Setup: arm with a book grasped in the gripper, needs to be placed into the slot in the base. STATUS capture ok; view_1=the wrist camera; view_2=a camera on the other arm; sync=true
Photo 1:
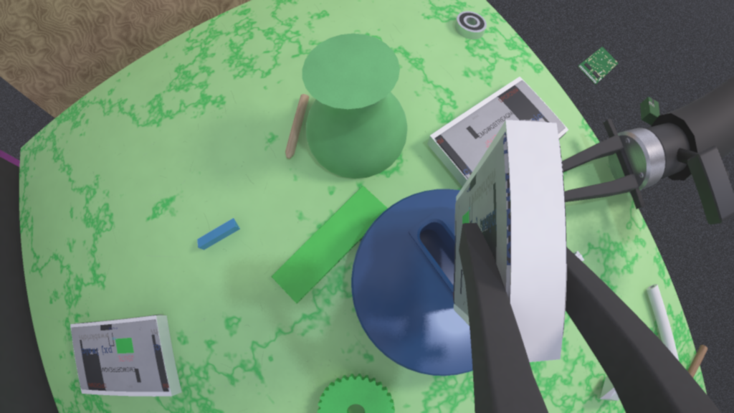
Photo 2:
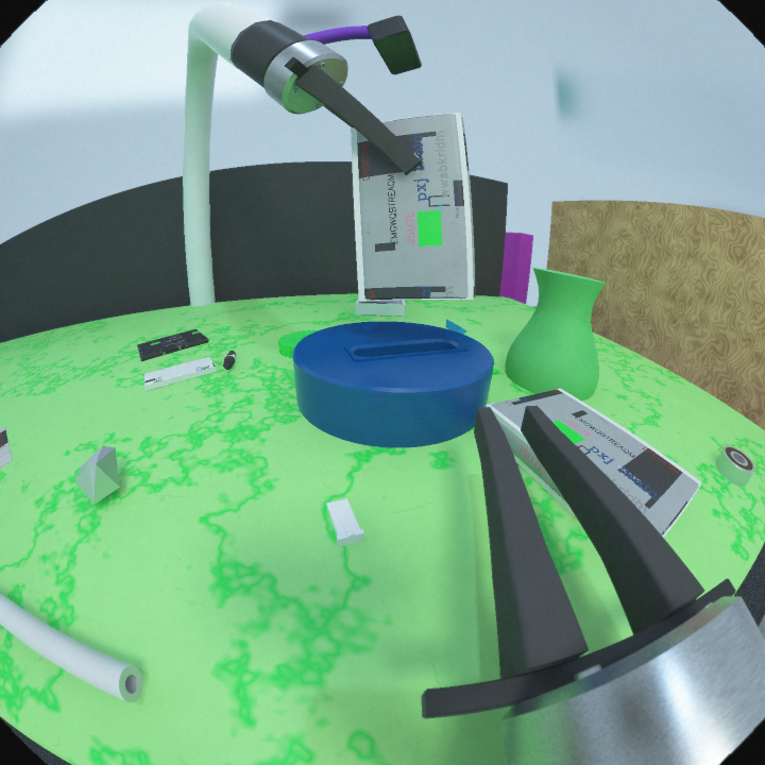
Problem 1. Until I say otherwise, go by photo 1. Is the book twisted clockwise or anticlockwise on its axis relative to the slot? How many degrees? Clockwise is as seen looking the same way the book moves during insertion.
Clockwise, 37.7°
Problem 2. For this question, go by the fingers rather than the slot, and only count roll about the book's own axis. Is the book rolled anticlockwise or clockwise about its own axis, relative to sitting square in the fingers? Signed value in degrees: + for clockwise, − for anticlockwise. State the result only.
3.0
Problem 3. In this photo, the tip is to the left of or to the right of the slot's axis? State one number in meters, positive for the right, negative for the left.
0.001
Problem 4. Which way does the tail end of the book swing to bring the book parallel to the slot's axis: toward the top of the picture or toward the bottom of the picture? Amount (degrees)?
Up, 6.0°
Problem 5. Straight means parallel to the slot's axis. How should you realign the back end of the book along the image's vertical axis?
Tilt it up
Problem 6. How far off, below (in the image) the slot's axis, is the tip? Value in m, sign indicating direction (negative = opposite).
-0.005
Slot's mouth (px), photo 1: [456, 265]
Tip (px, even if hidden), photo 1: [469, 252]
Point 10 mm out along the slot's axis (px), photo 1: [459, 263]
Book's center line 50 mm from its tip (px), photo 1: [486, 248]
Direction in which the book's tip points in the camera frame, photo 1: [0.12, 0.20, 0.97]
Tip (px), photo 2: [417, 298]
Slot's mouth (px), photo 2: [407, 346]
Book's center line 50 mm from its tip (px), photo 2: [414, 221]
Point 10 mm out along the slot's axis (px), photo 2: [408, 332]
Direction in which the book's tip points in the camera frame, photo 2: [0.05, 0.95, 0.31]
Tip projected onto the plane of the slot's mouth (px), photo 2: [414, 347]
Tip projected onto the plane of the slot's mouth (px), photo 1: [457, 258]
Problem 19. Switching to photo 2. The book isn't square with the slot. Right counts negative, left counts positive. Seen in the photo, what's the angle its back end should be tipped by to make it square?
-5.0°
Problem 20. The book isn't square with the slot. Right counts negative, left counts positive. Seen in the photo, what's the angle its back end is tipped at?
5.0°
